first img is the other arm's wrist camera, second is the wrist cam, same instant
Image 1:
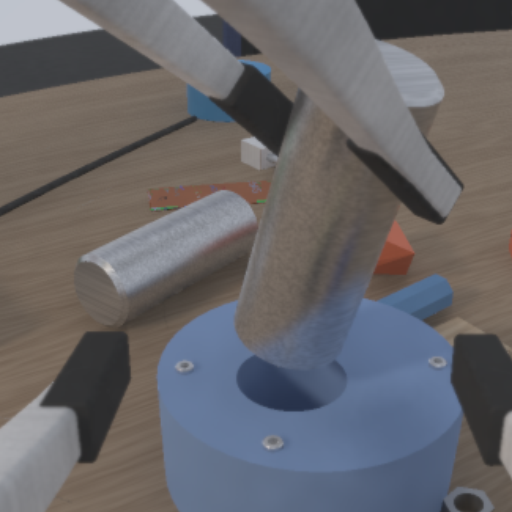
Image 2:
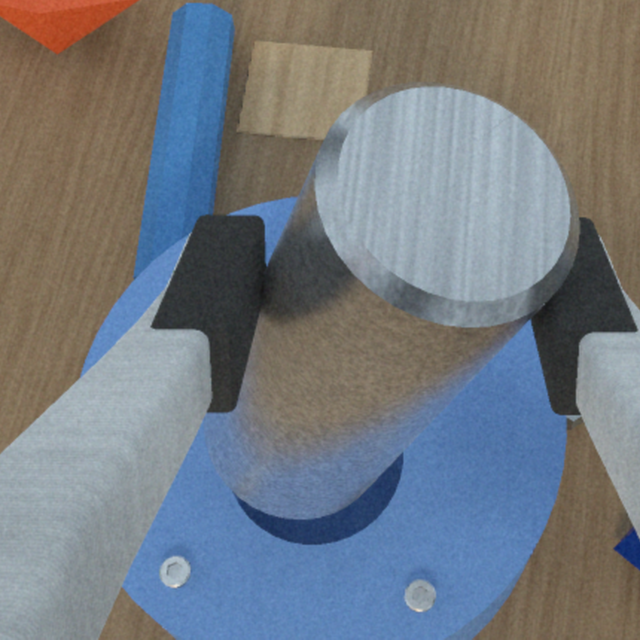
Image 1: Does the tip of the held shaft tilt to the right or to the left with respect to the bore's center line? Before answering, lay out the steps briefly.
Tip at x=287, y=333
50 mm back along its center line: x=340, y=179
If it were straight, that would be at x=292, y=156
The difference has a component of 47.6 px to the right
At about 4.28 px/mm, that's 47.6 / 4.28 = 11.1 mm
Its tail end leans asin(11.1 / 50) = 13° that way, so its tip points to the left
Final answer: Left

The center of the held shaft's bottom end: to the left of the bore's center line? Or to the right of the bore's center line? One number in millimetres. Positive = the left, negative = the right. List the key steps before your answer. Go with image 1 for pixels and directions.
Tip at x=287, y=333, bore at x=291, y=377
Gap along the axis ≈ 12.7 mm
Pushed straight in, it lands at x=286, y=372
Its miss has a component of 5.5 px to the left
Scale that way ≈ 3.65 px/mm
Offset = 5.5 / 3.65 = 1.5 mm
Final answer: 1.5

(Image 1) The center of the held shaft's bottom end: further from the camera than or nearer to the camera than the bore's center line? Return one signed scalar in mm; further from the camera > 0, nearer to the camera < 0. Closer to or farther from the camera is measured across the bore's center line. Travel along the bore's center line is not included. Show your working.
Image 1: tip at x=287, y=333, bore at x=291, y=377
Image 2: tip at x=294, y=430, bore at x=315, y=455
Let g be the gap along the axis, d the offset away from image 1's camera, and s the offset to the right in image 1
s ≈ -1.5 mm
In image 1 it looks 11.7 mm out along the axis: 0.81 g + 0.58 d = 11.7
In image 2 it looks 4.7 mm out along the axis: 0.28 g + 0.81 d + 0.52 s = 4.7
Solving: g = 12.8 mm, d = 2.4 mm
Final answer: 2.4

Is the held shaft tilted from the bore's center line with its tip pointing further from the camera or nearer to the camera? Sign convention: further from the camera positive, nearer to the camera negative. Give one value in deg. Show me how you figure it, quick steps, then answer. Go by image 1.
If it were straight, the held shaft would be seen about 58° from end-on
It's seen about 48° from end-on
Its tail end leans 58 - 48 = 10° nearer to the camera, so its tip points further from the camera
Final answer: 10
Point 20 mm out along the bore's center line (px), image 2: x=308, y=420
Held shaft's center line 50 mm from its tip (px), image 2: x=378, y=306
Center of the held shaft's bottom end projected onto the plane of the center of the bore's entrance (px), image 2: x=299, y=452
